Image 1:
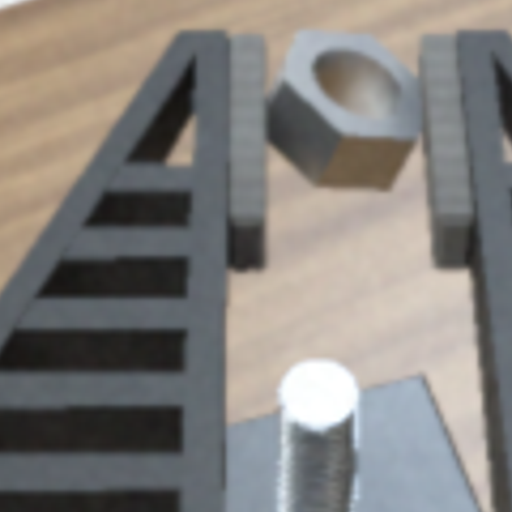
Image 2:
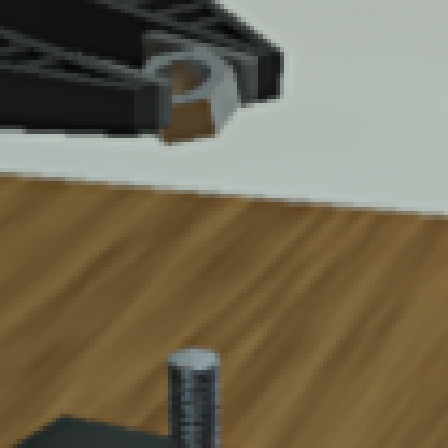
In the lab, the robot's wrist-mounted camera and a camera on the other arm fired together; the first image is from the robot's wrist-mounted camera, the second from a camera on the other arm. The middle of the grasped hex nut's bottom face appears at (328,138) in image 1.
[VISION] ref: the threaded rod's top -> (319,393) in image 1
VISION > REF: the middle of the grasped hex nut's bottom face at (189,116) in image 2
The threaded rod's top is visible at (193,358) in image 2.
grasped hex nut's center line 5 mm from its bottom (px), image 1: (357,84)
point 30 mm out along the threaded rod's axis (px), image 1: (326,108)
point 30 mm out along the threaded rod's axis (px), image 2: (191,91)
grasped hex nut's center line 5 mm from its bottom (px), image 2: (180,77)
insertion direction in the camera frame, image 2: [0.01, 0.90, 0.44]
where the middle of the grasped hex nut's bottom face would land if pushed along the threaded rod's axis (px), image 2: (191,358)
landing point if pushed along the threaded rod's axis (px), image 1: (321,394)
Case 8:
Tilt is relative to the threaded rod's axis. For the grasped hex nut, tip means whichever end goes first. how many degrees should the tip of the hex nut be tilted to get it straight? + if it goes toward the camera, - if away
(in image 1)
-7°
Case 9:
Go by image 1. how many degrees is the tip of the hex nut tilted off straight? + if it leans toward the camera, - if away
+7°
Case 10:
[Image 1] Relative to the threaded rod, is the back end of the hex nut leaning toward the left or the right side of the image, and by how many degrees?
Toward the right side, 21 degrees
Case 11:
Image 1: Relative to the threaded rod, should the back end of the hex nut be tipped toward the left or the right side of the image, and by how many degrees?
Toward the left side, 21 degrees
